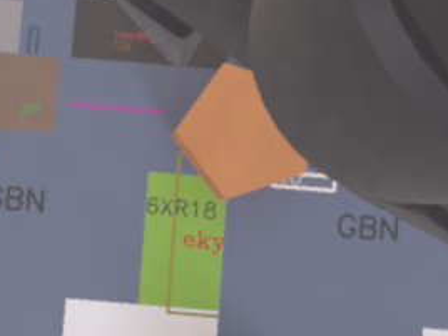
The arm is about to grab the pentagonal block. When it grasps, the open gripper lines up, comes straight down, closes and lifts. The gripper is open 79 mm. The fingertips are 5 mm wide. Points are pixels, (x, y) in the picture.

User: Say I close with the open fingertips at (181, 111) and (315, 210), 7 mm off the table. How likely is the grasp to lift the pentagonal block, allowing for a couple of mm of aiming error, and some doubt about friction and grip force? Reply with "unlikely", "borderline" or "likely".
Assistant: likely
